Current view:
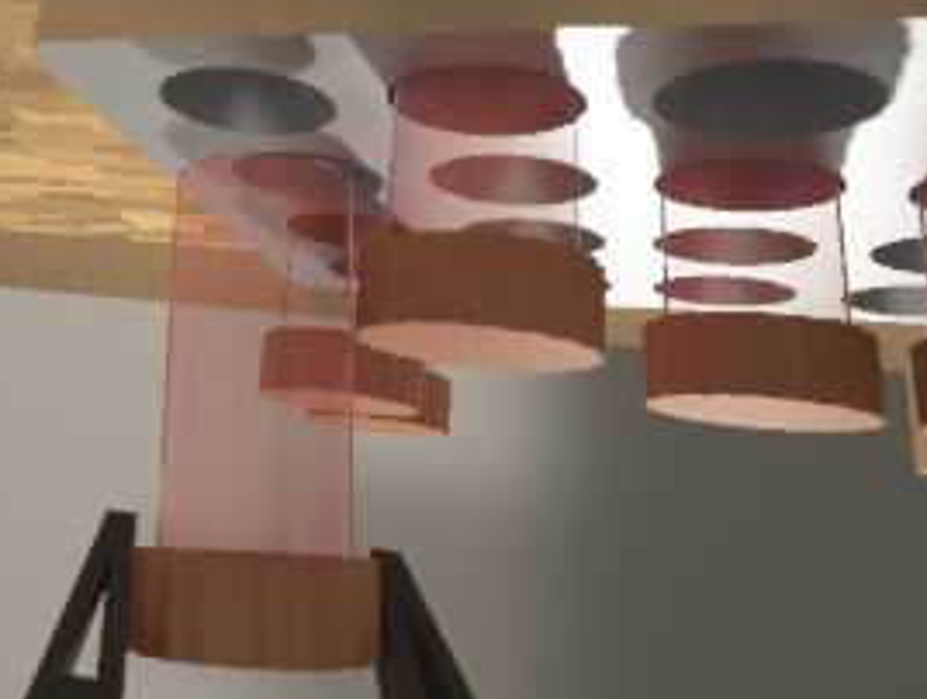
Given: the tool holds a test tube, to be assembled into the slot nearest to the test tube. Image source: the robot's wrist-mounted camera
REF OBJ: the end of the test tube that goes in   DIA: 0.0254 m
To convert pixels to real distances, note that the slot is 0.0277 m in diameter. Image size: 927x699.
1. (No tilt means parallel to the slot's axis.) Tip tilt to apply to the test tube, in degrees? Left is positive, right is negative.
-5°
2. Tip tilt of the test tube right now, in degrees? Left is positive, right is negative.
+5°
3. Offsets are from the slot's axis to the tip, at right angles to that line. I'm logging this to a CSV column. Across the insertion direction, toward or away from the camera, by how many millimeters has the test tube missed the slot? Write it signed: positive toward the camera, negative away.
3.8
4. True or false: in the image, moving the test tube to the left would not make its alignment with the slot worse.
True
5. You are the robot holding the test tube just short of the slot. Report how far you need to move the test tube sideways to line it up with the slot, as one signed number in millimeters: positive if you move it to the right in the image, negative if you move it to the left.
-3.8 mm
